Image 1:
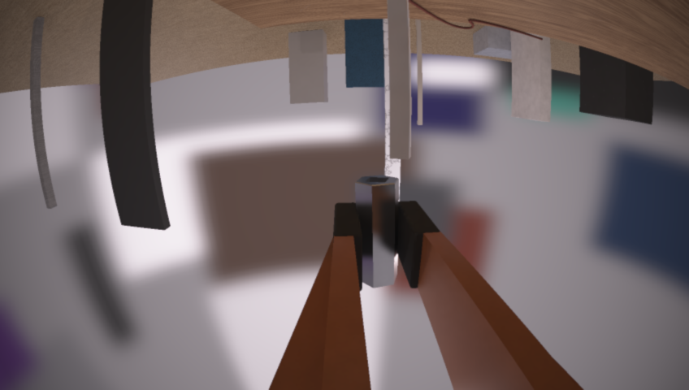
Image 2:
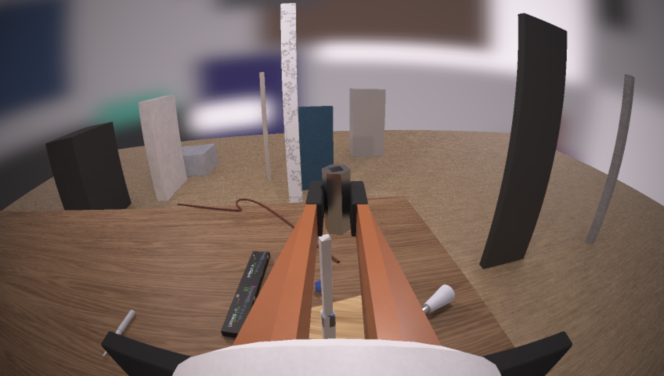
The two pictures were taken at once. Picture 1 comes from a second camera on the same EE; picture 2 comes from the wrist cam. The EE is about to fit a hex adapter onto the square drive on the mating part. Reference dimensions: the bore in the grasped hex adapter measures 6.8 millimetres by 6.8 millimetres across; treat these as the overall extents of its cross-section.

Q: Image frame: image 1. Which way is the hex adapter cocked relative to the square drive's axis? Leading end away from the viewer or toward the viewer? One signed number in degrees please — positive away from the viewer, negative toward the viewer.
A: 2
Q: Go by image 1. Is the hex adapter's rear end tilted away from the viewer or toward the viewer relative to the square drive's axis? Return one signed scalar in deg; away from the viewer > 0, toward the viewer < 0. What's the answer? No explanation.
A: -2
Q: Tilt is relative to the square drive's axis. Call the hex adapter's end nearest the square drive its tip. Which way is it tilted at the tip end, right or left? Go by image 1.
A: left
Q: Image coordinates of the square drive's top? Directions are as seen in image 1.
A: (400, 157)
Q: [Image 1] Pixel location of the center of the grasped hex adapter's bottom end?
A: (377, 179)
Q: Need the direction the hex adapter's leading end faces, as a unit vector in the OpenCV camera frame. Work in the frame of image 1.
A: [-0.04, -0.96, -0.26]
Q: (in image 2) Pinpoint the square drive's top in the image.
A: (324, 237)
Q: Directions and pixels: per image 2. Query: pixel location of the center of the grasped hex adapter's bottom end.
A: (337, 228)
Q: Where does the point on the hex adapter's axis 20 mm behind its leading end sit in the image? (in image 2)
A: (336, 198)
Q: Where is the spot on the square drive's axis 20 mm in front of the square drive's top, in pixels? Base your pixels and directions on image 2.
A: (323, 208)
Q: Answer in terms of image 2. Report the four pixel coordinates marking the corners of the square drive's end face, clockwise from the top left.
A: (318, 235), (328, 233), (331, 239), (321, 241)
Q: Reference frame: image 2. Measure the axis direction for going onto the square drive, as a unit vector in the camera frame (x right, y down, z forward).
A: [0.01, 0.92, 0.39]
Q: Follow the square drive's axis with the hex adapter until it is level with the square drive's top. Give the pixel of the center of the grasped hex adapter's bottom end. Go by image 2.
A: (337, 238)
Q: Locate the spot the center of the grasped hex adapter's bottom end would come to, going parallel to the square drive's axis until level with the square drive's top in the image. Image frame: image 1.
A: (377, 158)
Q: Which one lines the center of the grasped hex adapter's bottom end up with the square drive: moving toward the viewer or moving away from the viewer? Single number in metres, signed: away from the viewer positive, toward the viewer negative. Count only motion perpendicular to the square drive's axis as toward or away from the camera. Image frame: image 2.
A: 0.0014
